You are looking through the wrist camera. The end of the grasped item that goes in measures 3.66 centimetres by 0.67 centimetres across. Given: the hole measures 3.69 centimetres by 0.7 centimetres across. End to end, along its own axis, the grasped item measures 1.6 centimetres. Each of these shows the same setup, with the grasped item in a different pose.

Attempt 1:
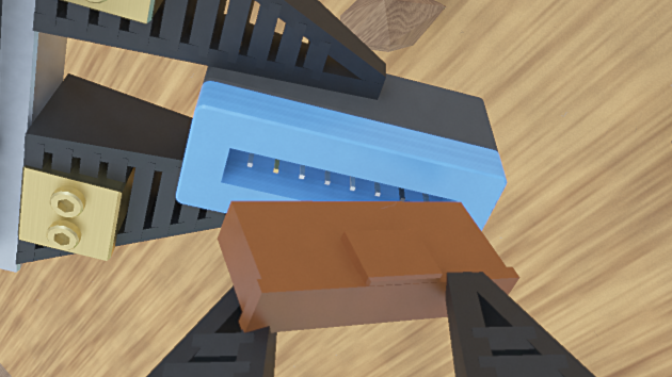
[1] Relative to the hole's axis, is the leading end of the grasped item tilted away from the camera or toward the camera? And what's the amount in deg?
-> Toward, 7.0°
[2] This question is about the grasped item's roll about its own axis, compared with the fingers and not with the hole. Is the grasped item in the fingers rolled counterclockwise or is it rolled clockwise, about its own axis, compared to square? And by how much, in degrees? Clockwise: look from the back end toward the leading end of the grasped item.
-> Clockwise, 24.0°
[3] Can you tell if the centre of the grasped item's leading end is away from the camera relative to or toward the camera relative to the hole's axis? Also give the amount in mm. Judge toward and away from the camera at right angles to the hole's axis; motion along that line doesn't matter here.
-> Toward, 5.8 mm
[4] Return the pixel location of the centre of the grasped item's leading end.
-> [346, 217]
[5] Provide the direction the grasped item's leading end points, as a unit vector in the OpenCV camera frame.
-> [-0.36, -0.61, 0.71]

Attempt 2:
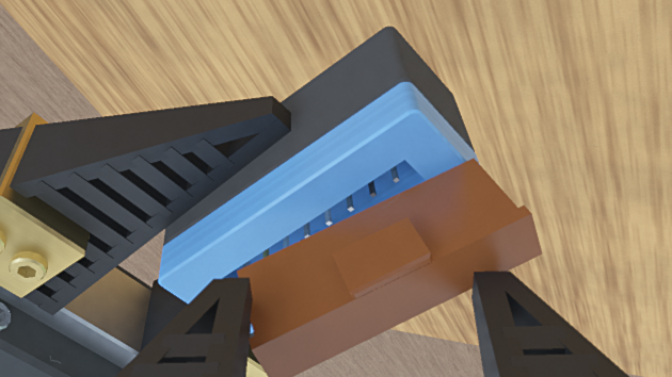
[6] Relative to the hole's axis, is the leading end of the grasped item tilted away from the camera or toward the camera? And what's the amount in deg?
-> Away, 7.1°
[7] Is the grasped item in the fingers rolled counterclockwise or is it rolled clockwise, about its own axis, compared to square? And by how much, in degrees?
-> Counterclockwise, 17.4°
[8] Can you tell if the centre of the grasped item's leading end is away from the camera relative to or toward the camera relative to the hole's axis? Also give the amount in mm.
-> Toward, 4.8 mm
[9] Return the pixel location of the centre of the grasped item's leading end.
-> [363, 229]
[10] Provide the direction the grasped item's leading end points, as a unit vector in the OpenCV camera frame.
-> [-0.28, -0.45, 0.85]

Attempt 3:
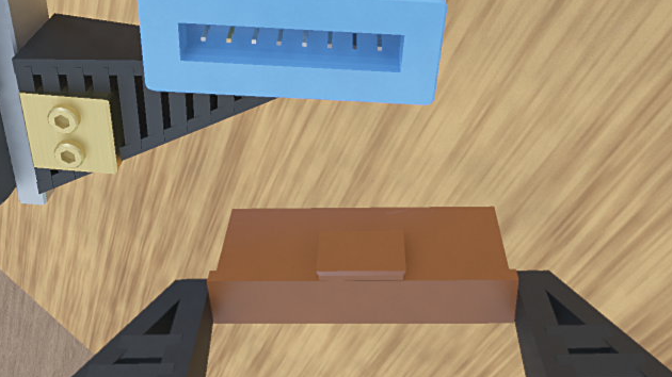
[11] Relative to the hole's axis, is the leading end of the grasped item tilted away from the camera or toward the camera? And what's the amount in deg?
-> Away, 2.1°
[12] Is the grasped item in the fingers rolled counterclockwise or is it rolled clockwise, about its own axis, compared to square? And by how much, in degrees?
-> Clockwise, 0.1°
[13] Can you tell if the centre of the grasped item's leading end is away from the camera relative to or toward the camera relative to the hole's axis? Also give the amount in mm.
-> Away, 12.8 mm
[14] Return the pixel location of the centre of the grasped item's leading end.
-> [362, 225]
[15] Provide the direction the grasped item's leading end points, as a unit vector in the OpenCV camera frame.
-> [0.04, -0.50, 0.86]

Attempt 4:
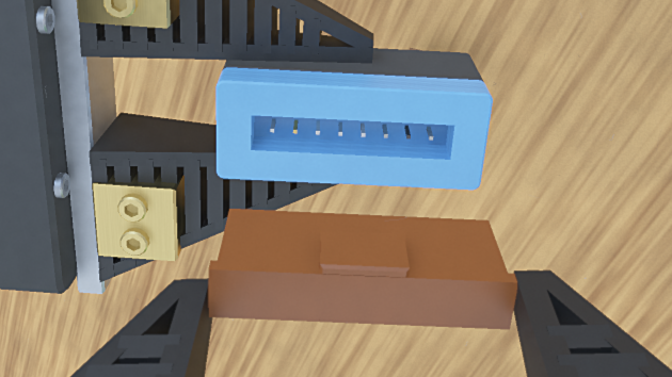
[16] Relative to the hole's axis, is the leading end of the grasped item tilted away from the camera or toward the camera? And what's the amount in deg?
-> 0.0°
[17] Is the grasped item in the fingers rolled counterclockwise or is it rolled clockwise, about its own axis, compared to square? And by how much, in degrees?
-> Clockwise, 5.4°
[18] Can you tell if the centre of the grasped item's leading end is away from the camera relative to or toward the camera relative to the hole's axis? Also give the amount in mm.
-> Away, 0.1 mm
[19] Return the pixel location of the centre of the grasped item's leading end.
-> [358, 233]
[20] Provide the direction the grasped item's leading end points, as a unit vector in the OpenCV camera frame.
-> [-0.01, -0.40, 0.92]

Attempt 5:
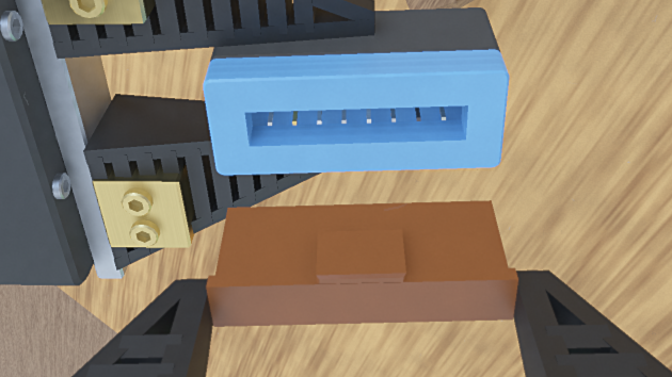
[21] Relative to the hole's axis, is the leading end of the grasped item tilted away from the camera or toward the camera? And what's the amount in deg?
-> 0.0°
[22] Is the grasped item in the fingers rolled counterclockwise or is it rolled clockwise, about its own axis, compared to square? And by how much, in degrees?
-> 0.0°
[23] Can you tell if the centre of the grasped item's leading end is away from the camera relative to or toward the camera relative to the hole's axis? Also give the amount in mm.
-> 0.0 mm
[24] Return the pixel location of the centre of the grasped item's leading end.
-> [359, 220]
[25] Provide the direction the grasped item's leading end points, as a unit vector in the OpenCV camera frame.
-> [0.00, -0.56, 0.83]

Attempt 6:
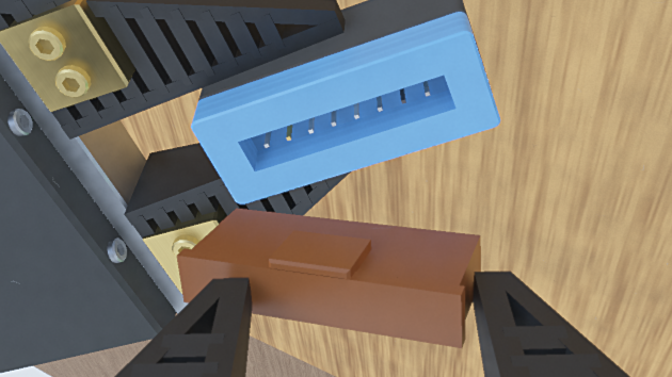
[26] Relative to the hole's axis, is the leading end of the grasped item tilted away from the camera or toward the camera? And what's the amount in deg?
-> Away, 13.7°
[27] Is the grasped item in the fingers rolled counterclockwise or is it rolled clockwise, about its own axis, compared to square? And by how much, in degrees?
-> Counterclockwise, 2.2°
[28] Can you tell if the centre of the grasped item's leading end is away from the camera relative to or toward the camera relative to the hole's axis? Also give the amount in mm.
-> Away, 2.4 mm
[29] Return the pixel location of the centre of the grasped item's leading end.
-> [353, 241]
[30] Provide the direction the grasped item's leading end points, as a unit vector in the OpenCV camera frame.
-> [0.36, -0.33, 0.87]
